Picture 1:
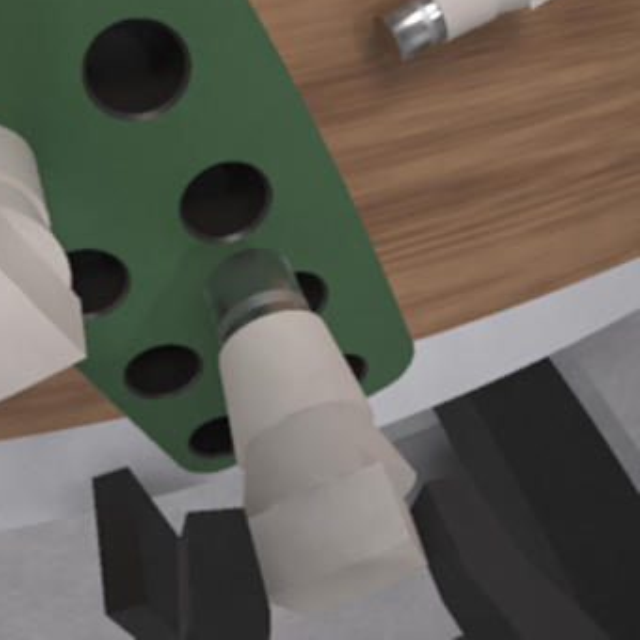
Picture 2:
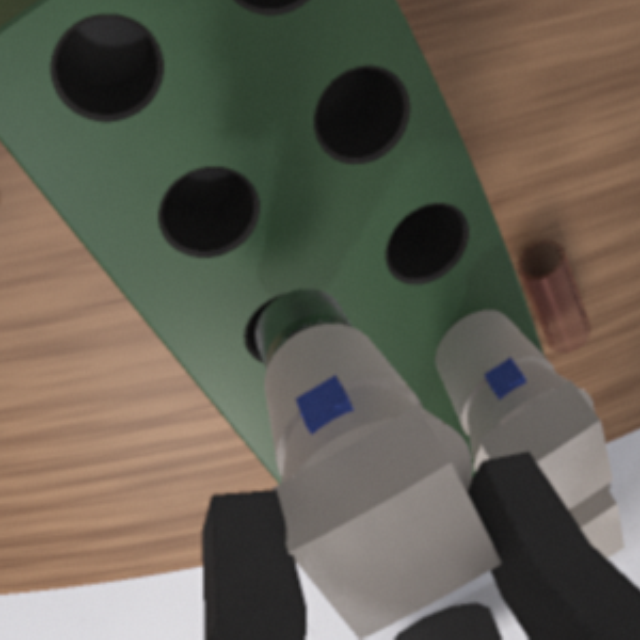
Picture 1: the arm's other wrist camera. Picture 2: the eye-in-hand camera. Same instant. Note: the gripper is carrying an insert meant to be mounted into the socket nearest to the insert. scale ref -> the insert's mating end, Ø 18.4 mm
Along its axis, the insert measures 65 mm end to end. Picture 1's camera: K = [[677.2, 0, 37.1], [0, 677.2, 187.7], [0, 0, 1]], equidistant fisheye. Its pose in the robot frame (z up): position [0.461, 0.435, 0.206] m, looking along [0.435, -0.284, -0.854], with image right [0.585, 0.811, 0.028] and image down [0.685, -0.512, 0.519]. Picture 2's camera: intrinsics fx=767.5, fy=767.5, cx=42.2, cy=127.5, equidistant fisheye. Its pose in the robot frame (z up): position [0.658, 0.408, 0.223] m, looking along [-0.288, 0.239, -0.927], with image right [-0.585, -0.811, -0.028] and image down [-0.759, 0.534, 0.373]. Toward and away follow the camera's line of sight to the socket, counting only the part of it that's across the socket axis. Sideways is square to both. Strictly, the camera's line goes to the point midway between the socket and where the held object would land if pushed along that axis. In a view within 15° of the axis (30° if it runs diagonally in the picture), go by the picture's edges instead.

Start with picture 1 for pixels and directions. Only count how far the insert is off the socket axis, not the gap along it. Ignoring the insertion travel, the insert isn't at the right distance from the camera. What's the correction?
Bring it closer to the camera.
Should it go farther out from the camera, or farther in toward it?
Farther in toward the camera, 10 mm.
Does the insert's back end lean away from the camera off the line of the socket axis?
Yes
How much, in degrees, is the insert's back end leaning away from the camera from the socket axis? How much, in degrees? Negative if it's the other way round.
8
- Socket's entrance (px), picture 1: (226, 203)
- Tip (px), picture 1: (246, 278)
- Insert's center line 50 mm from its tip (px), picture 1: (325, 498)
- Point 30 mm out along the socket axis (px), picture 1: (268, 295)
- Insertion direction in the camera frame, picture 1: [-0.03, -0.52, 0.85]
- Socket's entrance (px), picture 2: (289, 330)
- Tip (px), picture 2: (299, 327)
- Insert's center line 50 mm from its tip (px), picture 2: (372, 488)
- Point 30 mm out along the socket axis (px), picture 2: (324, 422)
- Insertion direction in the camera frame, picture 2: [0.03, -0.37, 0.93]
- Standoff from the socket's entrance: 13 mm
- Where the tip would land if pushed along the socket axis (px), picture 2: (284, 292)
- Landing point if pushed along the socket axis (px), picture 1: (231, 242)
